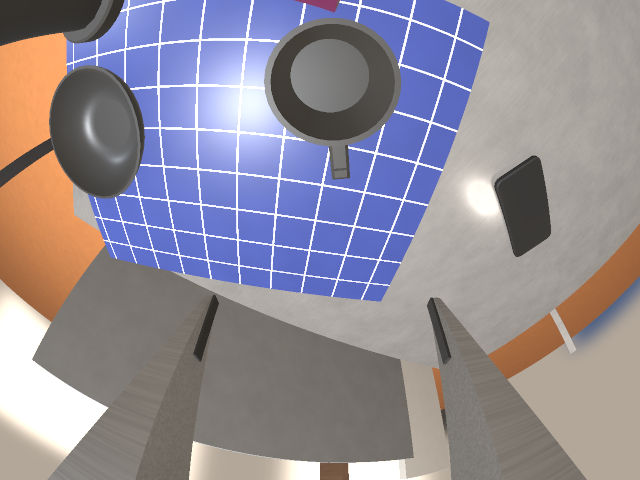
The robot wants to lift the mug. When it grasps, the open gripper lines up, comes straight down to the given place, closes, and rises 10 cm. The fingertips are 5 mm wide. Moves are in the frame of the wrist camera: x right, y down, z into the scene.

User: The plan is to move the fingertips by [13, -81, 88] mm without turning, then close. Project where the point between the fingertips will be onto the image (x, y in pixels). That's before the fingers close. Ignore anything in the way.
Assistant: [339, 162]

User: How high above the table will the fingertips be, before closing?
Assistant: 54 mm

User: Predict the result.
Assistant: It's held firmly, and lifts cleanly.

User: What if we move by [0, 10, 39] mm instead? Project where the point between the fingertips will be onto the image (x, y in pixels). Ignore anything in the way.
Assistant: [322, 304]

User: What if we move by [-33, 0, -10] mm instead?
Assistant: [229, 307]

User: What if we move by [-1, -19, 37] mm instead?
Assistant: [319, 250]

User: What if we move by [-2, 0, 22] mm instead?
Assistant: [317, 292]

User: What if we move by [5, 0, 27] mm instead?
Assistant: [331, 290]

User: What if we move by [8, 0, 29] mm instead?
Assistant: [339, 289]

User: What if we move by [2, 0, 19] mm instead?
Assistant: [327, 293]

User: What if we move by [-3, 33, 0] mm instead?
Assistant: [314, 378]
